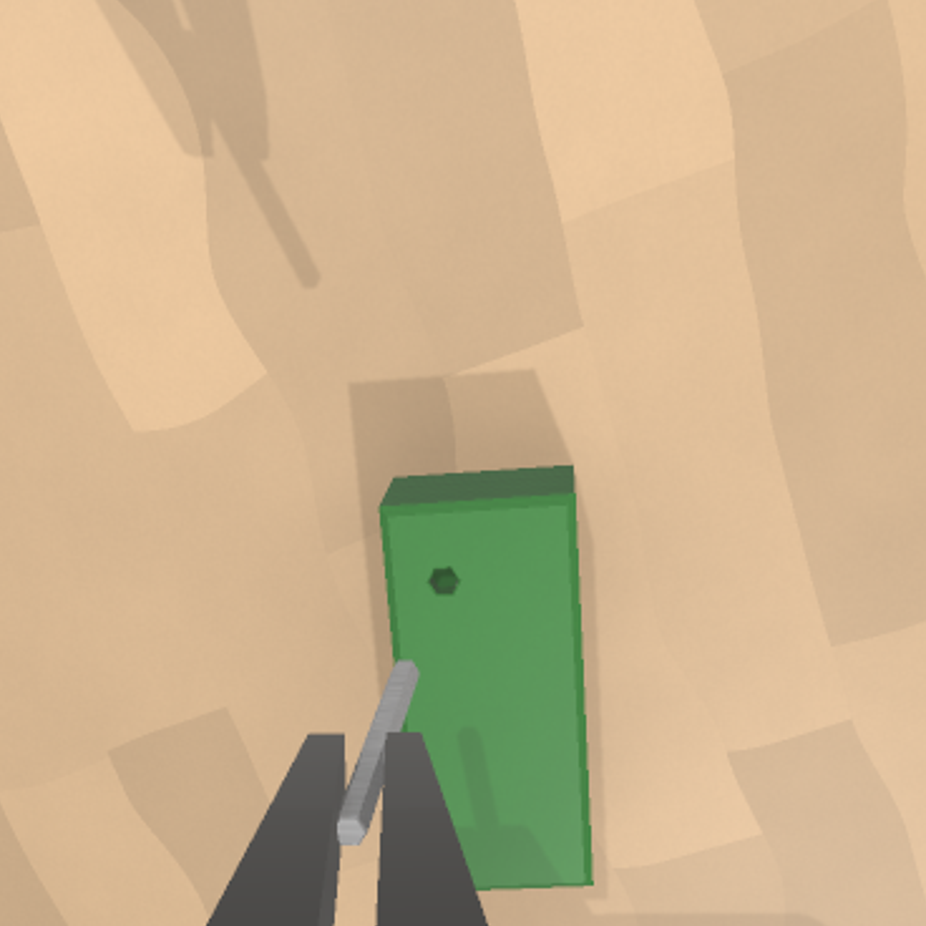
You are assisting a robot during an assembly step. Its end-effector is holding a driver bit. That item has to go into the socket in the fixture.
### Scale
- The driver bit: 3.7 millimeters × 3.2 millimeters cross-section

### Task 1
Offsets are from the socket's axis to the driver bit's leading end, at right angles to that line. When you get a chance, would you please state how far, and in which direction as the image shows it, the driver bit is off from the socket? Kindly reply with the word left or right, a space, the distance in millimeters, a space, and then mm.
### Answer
left 1.7 mm
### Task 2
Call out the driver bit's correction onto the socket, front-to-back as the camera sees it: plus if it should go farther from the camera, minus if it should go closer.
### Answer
-1.6 mm
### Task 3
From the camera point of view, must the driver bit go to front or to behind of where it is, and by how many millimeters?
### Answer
To front, 1.6 mm
